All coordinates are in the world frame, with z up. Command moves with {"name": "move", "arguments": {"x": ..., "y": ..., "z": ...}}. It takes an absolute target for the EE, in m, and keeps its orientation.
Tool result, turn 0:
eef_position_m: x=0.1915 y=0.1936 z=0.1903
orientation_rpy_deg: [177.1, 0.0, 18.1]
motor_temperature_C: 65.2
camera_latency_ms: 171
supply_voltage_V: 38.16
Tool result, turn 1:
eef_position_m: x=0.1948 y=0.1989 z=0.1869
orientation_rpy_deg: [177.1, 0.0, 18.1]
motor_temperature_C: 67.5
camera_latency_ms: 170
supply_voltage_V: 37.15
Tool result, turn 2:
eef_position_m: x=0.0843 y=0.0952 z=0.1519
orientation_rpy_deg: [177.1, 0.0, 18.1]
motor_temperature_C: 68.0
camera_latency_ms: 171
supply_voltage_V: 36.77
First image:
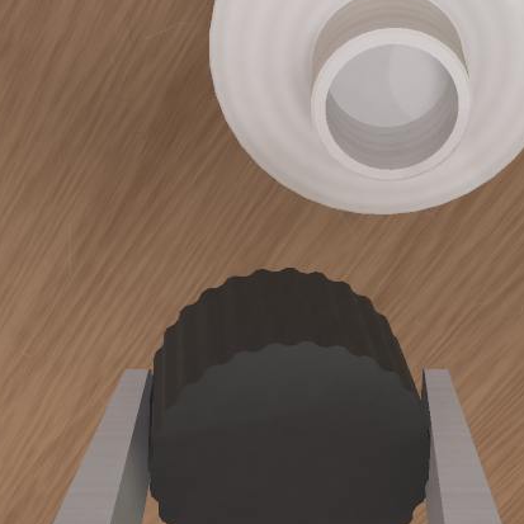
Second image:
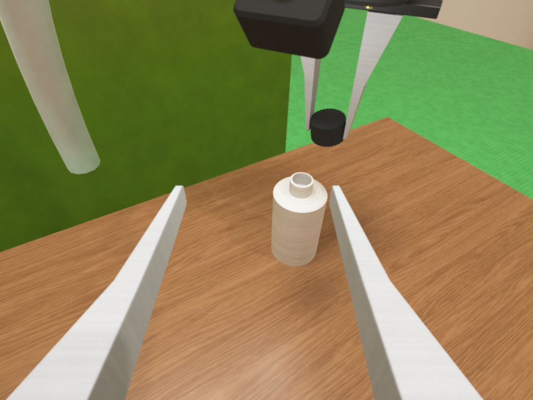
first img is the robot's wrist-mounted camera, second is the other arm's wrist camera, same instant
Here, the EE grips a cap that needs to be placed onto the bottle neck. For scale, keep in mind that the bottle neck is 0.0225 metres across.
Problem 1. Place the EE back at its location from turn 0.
{"name": "move", "arguments": {"x": 0.1915, "y": 0.1936, "z": 0.1903}}
